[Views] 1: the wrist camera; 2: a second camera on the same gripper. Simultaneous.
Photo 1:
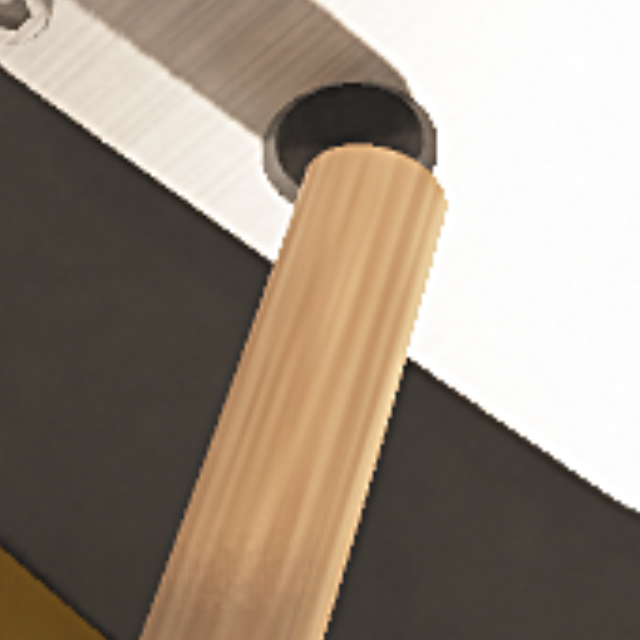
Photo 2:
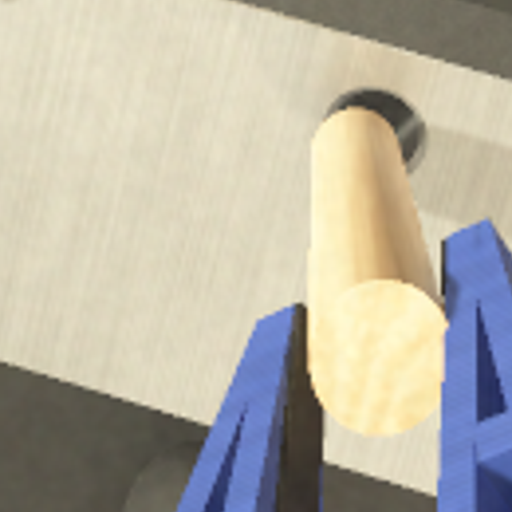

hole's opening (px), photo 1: [350, 151]
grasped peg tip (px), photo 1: [375, 194]
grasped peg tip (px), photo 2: [355, 154]
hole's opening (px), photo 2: [374, 136]
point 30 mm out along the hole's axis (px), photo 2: [338, 291]
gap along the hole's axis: 4.2 mm
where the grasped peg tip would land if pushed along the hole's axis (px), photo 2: [359, 136]
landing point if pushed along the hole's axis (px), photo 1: [372, 159]

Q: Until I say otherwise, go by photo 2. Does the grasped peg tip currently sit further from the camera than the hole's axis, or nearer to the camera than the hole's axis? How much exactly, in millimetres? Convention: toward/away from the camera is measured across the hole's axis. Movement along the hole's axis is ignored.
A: 0.5 mm further

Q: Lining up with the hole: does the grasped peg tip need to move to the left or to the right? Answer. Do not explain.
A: right

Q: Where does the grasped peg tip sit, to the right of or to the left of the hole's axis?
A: left

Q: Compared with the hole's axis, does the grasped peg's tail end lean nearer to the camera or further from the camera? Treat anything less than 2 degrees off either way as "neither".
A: nearer

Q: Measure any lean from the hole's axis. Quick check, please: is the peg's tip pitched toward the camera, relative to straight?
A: No

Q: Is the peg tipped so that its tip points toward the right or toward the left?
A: Its tip points toward the left.

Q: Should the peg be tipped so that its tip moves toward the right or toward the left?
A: Its tip should move toward the right.
